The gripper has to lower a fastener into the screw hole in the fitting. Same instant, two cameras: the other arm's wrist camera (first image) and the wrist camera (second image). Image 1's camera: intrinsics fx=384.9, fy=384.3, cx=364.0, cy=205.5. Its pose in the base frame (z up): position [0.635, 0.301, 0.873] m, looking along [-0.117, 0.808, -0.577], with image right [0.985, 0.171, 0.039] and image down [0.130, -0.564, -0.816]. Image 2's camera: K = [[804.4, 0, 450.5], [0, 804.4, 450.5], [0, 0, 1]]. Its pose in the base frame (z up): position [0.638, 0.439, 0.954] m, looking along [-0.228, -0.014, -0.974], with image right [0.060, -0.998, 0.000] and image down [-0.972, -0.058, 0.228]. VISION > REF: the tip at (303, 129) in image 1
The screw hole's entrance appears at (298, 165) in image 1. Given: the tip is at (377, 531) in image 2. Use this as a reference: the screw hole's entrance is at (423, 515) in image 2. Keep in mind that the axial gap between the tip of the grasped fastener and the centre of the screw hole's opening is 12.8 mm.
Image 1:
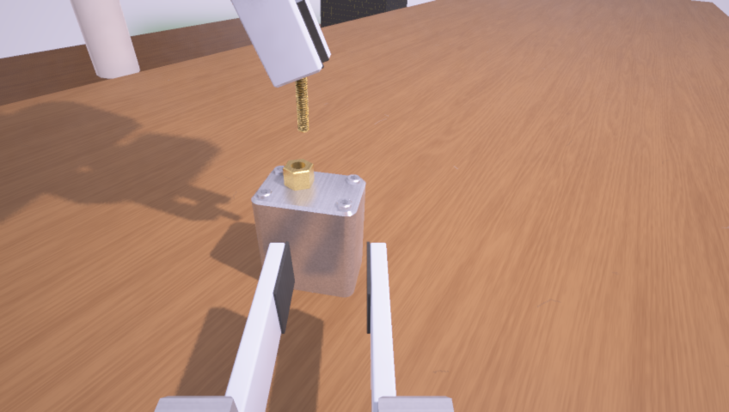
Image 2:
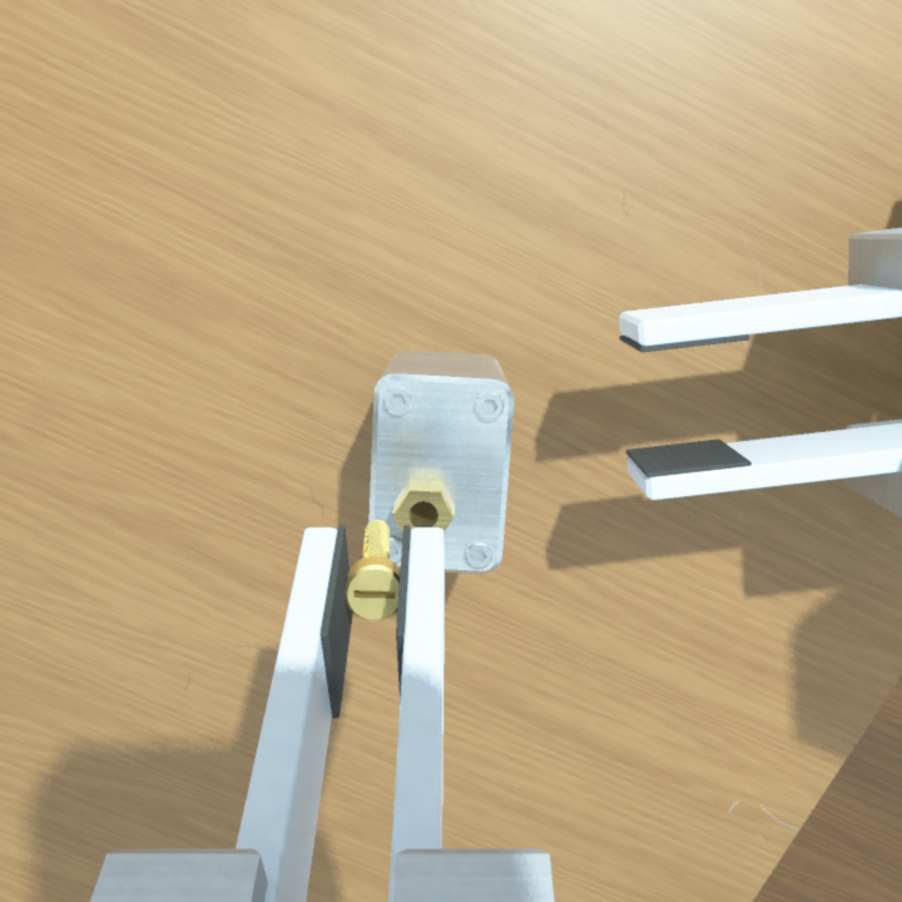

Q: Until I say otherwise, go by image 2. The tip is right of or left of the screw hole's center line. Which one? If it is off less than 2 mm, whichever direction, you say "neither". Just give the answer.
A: Left
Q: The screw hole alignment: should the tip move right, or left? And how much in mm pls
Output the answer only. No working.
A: Right, 8.8 mm
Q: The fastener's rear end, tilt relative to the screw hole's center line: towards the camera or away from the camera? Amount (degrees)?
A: Towards, 2.4 degrees
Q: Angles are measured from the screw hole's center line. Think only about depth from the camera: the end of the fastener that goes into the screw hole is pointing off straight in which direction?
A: Away from the camera
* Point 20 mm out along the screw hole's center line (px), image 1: (295, 122)
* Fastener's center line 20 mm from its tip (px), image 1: (301, 85)
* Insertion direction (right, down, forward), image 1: [-0.04, 0.82, 0.58]
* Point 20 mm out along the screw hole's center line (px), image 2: (420, 547)
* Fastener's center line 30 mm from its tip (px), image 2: (374, 586)
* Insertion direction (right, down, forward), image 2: [0.00, -0.23, 0.97]
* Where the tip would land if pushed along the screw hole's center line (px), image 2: (382, 511)
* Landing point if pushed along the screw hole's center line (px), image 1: (305, 156)
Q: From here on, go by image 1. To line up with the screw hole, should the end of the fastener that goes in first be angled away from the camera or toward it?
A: toward
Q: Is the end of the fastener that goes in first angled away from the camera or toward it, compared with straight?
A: away
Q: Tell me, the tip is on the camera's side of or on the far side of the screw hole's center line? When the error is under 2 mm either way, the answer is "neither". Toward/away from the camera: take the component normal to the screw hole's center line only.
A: Far side
